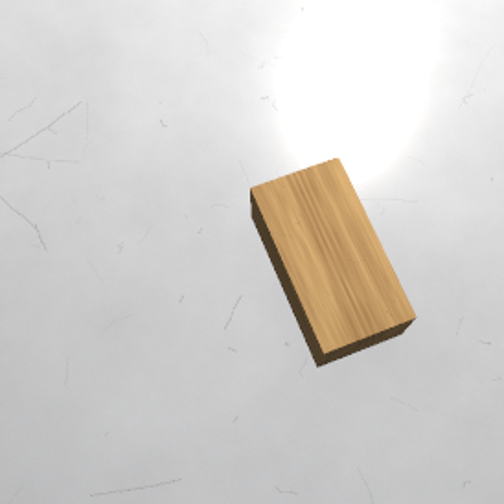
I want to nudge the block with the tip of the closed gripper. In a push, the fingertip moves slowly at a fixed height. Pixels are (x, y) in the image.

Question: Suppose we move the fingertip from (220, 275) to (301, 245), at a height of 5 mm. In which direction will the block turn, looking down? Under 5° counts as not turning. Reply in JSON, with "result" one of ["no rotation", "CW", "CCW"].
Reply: {"result": "CW"}
